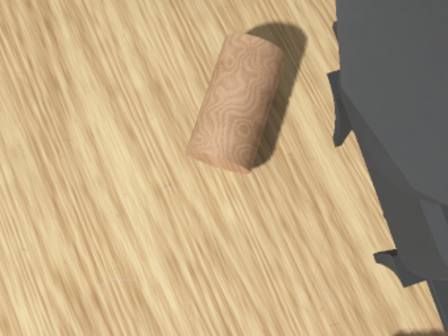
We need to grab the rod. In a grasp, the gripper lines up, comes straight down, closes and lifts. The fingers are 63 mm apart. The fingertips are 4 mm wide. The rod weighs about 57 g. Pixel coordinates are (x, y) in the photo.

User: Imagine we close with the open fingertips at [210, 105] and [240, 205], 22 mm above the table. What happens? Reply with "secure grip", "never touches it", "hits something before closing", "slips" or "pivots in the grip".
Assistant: hits something before closing
